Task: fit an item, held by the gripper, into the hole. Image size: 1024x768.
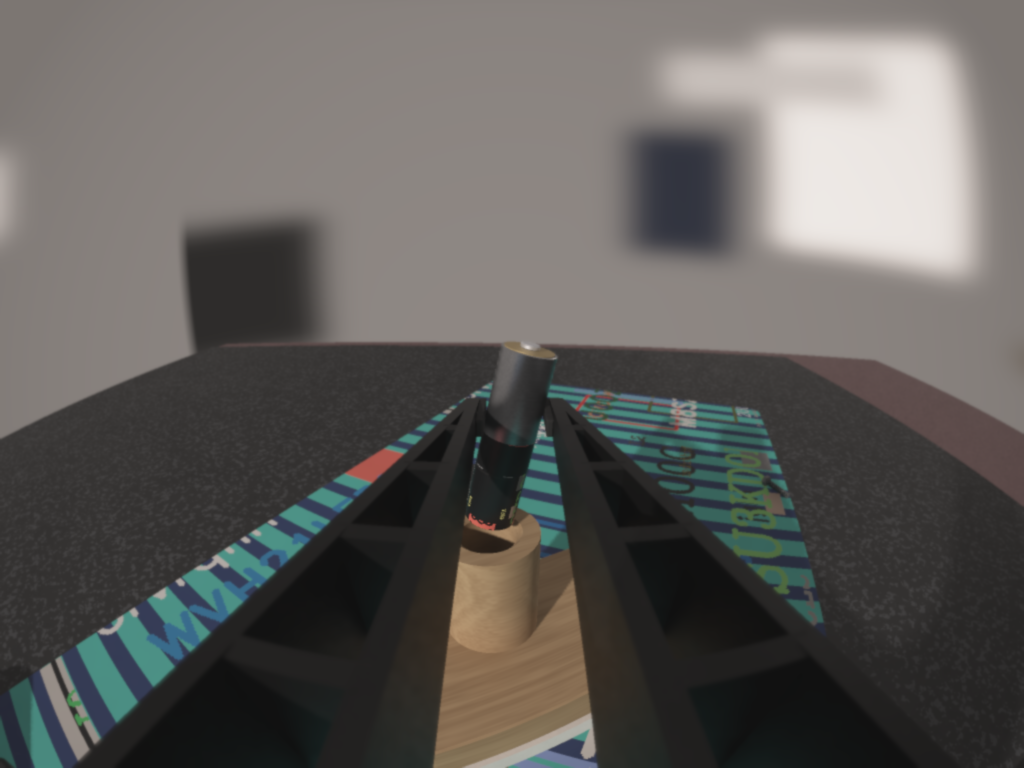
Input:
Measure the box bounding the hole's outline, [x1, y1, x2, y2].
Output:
[458, 514, 517, 550]

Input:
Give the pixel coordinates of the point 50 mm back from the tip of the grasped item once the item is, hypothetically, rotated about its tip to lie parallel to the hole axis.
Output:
(484, 344)

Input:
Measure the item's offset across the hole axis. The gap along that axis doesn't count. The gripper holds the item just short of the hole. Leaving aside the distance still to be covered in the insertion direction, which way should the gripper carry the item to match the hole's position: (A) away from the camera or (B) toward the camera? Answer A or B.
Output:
B

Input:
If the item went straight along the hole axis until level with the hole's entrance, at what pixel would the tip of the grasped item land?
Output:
(489, 523)

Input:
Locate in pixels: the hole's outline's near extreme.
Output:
(488, 550)

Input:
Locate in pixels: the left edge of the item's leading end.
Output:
(464, 512)

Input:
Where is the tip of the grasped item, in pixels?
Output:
(489, 516)

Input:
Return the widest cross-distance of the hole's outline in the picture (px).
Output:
60 px

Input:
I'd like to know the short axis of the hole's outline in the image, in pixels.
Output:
35 px

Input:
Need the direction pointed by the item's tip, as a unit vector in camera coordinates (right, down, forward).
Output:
[-0.22, 0.94, 0.27]

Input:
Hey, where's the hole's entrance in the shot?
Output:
(487, 531)

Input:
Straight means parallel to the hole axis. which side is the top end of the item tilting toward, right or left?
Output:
right

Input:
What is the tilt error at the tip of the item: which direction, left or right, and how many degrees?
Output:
Left, 13°
